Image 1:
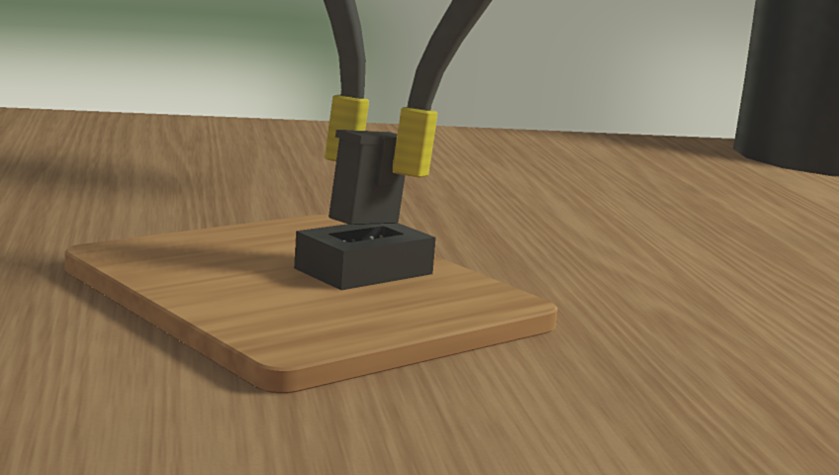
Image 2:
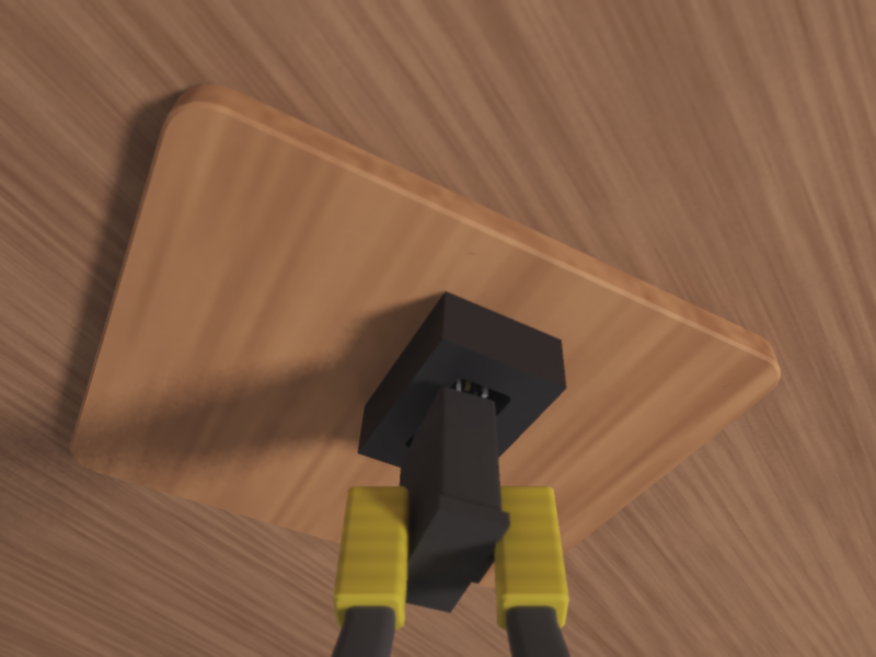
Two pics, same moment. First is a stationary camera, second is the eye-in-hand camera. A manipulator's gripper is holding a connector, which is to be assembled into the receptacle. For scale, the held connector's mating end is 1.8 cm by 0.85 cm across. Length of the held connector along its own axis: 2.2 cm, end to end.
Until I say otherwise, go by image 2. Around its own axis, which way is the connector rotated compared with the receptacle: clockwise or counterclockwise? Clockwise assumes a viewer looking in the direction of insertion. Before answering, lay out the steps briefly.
Across its leading end, its midline runs from (419, 426) to (472, 441)
Matched to the receptacle, that would run from (420, 424) to (471, 443)
So it's rolled about 7° counterclockwise
=> Counterclockwise
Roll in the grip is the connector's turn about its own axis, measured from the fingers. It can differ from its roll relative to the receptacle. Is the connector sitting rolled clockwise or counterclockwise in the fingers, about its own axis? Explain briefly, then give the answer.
Across its leading end, its midline runs from (419, 426) to (472, 441)
Square in the fingers, that would run from (417, 434) to (474, 434)
So it's rolled about 21° clockwise
=> Clockwise
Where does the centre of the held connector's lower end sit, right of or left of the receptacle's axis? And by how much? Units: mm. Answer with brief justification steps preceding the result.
Leading end at (446, 434), receptacle at (456, 422)
Gap along the axis ≈ 3.1 mm
Pushed straight in, it lands at (446, 418)
Its miss has a component of 9.6 px left
Scale that way ≈ 6.61 px/mm
Offset = 9.6 / 6.61 = 1.5 mm
=> Left, 1.5 mm
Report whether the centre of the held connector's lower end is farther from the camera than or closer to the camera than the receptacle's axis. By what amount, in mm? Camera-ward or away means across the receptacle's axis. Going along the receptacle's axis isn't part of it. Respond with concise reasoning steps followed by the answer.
Image 2: leading end at (446, 434), receptacle at (456, 422)
Image 1: leading end at (363, 220), receptacle at (366, 234)
Let g be the gap along the axis, d the offset away from image 2's camera, and s the offset to the right in image 2
s ≈ -1.5 mm
In image 2 it looks 1.8 mm out along the axis: 0.78 g + 0.63 d + 0.01 s = 1.8
In image 1 it looks 3.4 mm out along the axis: 0.96 g - 0.24 d - 0.11 s = 3.4
Solving: g = 3.1 mm, d = -1.0 mm
=> Closer, 1.0 mm
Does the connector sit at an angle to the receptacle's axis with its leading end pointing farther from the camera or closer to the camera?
Farther
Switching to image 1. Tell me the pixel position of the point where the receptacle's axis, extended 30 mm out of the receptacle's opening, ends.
(374, 117)
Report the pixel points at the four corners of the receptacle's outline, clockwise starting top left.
(326, 233), (383, 225), (405, 234), (348, 242)
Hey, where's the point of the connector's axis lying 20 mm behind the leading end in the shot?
(374, 143)
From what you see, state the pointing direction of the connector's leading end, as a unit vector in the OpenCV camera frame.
[-0.15, 0.97, 0.17]
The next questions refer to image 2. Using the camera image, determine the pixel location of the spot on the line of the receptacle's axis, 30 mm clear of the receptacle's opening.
(449, 613)
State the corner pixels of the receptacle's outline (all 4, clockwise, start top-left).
(459, 376), (513, 397), (453, 463), (403, 445)
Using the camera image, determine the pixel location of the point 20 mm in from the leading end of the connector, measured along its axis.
(445, 547)
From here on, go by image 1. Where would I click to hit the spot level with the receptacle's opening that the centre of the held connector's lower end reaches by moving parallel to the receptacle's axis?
(362, 232)
